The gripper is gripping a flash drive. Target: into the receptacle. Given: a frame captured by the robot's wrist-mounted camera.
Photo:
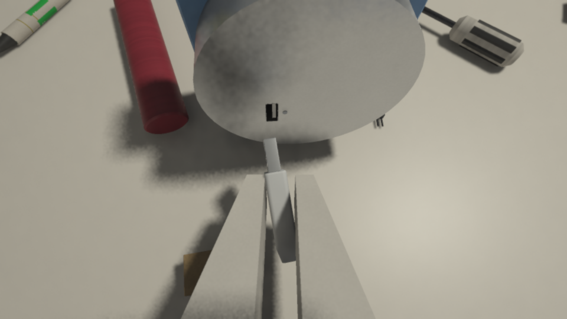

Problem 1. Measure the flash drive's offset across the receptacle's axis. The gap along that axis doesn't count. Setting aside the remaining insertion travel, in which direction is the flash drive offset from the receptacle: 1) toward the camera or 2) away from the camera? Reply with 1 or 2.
1
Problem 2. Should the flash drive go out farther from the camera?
Yes
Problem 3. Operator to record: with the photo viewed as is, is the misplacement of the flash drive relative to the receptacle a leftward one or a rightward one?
Leftward
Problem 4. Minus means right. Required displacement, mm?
-2.0 mm
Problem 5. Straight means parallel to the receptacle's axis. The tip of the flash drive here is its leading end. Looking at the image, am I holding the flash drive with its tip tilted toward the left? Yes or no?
Yes
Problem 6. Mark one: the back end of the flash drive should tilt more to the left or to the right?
left
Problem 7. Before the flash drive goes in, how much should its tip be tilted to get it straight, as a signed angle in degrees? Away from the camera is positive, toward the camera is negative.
+25°
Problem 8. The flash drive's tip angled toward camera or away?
toward
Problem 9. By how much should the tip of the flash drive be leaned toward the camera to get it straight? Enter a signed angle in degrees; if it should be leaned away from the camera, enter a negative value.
-25°
